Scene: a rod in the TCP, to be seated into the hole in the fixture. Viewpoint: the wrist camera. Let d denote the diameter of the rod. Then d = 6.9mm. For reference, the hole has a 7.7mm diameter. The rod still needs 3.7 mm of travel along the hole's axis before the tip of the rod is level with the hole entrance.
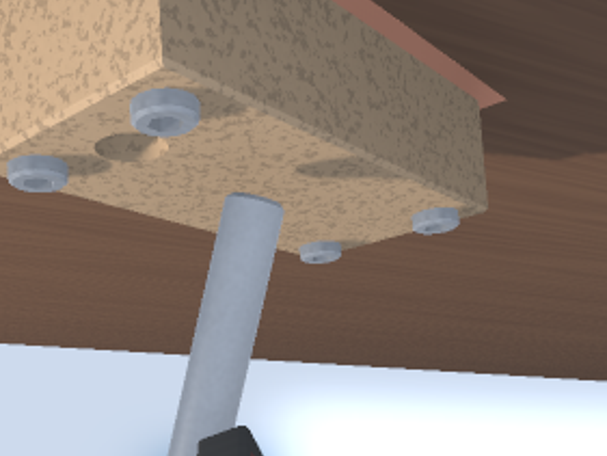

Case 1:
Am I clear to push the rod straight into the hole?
No. Swing the rod's rear end 16.3 deg to the right and 10.3 deg toward the viewer, pivoting on its tip. Shift the rod 13 mm to the left and 7 mm toward the viewer. Then slide it straight in.

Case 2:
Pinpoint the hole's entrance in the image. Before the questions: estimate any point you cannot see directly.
[131, 147]

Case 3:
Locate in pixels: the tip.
[255, 199]

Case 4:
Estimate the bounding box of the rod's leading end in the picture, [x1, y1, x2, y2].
[231, 192, 280, 206]

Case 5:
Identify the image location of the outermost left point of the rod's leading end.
[231, 193]

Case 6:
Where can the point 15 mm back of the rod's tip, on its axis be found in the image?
[226, 328]

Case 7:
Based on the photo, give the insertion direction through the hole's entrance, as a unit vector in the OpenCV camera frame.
[-0.06, -0.99, 0.08]

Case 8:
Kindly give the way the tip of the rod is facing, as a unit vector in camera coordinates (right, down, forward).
[0.22, -0.97, -0.09]

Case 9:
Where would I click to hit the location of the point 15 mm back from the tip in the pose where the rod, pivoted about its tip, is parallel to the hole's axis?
[264, 329]

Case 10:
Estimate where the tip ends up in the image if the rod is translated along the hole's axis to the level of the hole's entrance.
[253, 167]
